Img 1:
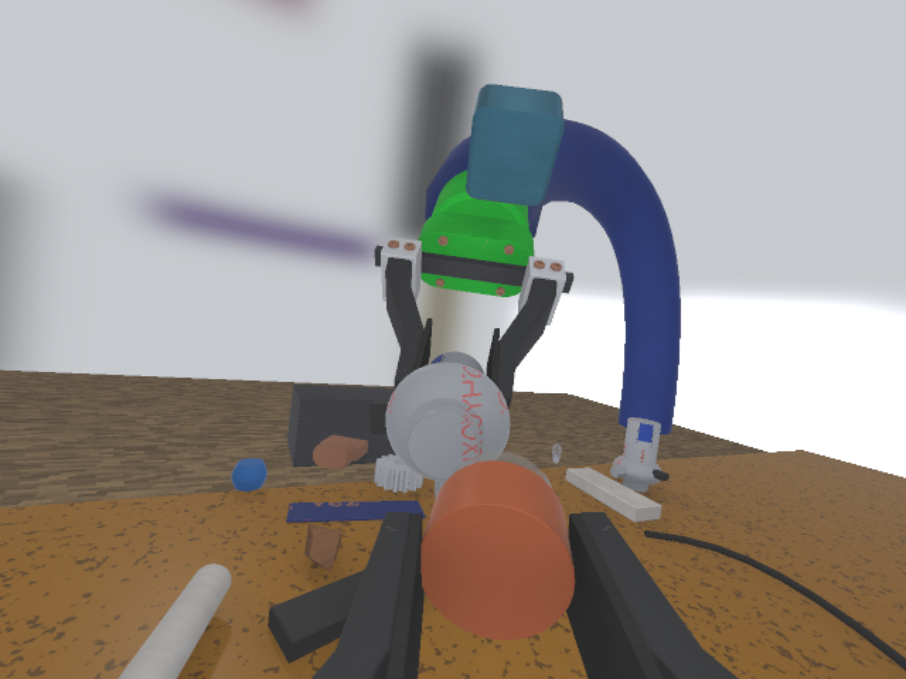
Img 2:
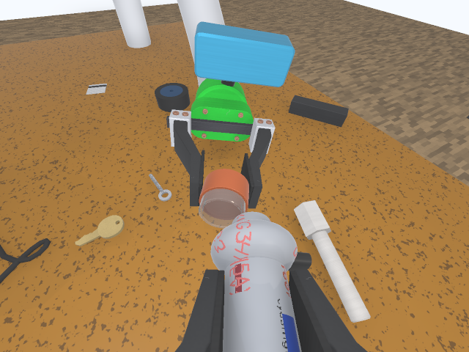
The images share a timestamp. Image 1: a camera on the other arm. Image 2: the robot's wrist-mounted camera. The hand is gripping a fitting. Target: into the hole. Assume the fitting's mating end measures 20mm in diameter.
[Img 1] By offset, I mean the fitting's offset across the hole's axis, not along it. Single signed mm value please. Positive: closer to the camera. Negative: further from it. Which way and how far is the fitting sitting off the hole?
5.3
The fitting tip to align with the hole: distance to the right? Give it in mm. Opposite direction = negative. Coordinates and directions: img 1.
17.3
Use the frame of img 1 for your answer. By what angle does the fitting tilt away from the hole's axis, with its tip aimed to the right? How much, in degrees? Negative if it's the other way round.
6
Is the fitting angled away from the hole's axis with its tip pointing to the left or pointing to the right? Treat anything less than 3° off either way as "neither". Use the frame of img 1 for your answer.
Right
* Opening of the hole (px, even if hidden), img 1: x=499, y=500
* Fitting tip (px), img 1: x=442, y=446
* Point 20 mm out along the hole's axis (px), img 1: x=502, y=460
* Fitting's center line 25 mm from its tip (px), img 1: x=449, y=411
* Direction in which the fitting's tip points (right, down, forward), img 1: [-0.07, 0.22, -0.97]
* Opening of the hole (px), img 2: x=221, y=214
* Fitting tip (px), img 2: x=251, y=223
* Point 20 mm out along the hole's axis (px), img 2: x=215, y=246
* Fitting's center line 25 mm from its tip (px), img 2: x=255, y=272
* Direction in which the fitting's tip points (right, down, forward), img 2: [0.00, -0.65, 0.76]
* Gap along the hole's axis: 9.0 mm
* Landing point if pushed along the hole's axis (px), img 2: x=251, y=210
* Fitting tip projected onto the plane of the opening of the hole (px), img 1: x=436, y=463
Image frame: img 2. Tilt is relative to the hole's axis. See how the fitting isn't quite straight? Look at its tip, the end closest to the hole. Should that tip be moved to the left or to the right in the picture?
Right
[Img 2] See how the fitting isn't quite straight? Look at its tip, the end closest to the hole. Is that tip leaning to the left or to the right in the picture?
Left
